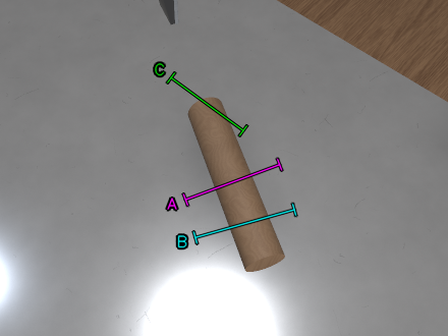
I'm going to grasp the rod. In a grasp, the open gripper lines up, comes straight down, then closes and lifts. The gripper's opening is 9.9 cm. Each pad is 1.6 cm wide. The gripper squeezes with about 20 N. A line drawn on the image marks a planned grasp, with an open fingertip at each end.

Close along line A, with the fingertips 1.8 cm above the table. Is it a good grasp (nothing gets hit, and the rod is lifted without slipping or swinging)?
Yes.
